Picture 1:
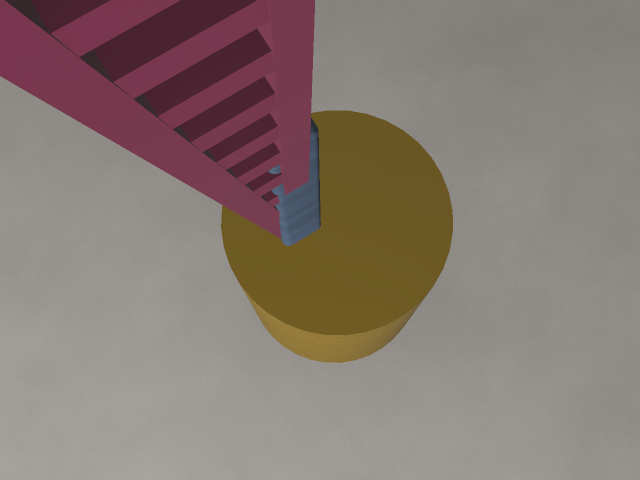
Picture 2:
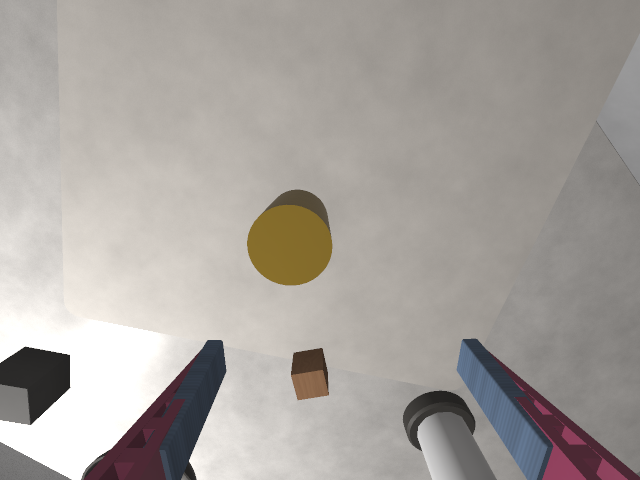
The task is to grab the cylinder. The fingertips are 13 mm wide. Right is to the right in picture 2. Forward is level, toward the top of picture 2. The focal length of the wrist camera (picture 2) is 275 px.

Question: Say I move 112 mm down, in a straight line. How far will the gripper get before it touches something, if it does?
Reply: About 103 mm

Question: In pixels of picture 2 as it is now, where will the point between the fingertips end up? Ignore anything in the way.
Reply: (330, 258)

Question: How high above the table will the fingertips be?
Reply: 82 mm

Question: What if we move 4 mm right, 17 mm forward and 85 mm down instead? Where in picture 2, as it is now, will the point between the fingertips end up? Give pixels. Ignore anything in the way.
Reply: (337, 248)

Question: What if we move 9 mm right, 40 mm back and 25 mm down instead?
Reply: (352, 384)

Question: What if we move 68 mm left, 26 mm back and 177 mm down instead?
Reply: (262, 259)

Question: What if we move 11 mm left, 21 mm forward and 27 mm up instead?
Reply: (313, 358)

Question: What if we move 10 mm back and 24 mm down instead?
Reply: (337, 338)

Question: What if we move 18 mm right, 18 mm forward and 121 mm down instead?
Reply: (352, 233)

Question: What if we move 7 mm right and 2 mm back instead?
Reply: (357, 359)

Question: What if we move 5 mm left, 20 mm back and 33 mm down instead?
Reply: (327, 343)
